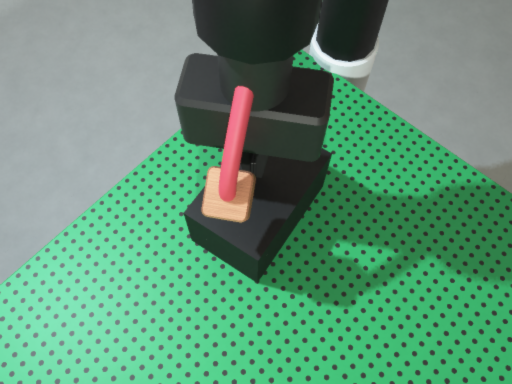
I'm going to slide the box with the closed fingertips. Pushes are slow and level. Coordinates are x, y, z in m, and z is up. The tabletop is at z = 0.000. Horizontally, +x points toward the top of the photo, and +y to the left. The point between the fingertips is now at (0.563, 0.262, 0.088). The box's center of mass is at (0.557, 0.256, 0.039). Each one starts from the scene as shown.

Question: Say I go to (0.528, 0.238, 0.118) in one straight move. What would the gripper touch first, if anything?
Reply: Nothing

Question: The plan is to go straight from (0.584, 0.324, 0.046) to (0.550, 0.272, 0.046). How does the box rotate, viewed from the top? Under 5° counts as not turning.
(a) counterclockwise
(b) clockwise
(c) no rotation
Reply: a

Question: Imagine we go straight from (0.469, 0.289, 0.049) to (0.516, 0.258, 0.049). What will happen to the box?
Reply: It slides, and turns counterclockwise by about 15° (seen from above).

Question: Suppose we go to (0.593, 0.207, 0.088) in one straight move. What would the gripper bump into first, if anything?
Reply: Nothing

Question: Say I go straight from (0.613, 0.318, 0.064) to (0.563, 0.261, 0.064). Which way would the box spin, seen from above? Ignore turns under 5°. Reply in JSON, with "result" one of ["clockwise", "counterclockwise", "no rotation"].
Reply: {"result": "no rotation"}

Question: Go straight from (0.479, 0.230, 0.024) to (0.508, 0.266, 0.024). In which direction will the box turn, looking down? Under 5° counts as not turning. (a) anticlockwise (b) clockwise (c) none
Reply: b

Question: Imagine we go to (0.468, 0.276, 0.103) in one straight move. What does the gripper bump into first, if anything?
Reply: Nothing
